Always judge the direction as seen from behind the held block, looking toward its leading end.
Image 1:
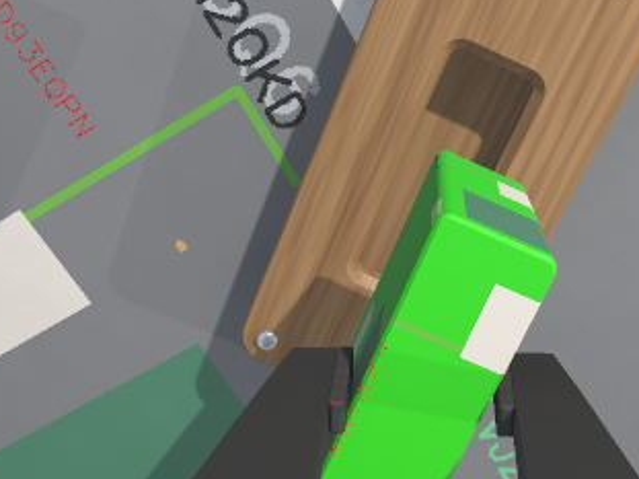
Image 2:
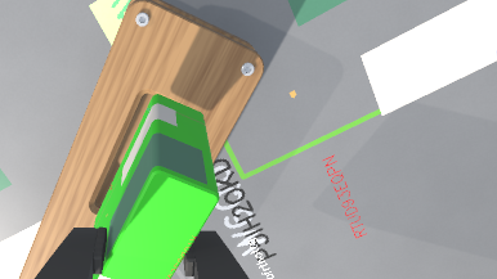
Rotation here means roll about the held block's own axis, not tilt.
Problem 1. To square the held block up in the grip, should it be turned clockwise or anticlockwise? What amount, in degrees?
Anticlockwise, 23°
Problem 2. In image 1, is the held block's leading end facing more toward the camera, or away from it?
Away
